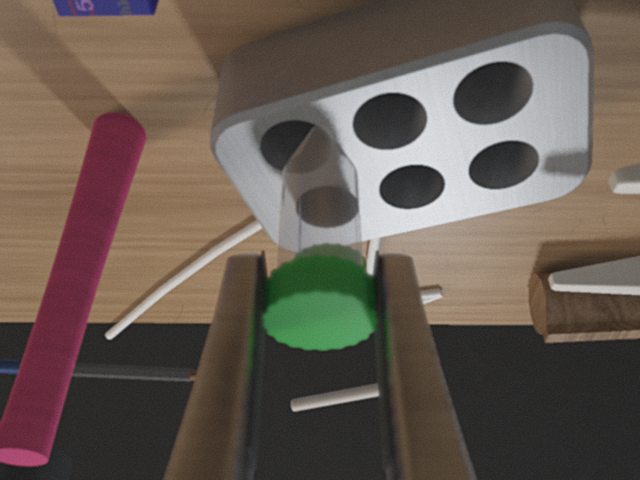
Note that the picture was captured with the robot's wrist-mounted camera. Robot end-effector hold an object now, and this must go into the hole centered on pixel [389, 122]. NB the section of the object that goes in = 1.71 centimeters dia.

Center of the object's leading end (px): [320, 132]
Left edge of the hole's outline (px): [352, 125]
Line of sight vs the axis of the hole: 41 deg
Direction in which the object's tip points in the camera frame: [0.00, -0.79, 0.62]
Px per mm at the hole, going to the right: 3.9
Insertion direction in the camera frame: [0.00, -0.79, 0.62]
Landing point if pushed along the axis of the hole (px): [319, 108]
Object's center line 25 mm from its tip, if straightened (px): [320, 210]

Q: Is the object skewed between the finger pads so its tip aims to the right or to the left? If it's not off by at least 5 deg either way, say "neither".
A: neither

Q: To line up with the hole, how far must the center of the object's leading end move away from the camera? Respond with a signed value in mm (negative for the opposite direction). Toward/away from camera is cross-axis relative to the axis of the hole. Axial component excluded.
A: 6.6

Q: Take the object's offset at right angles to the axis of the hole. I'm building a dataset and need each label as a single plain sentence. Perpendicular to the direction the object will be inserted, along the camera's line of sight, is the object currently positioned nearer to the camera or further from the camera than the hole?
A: It is positioned nearer to the camera.

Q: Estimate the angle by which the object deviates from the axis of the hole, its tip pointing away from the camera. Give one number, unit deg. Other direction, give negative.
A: 0
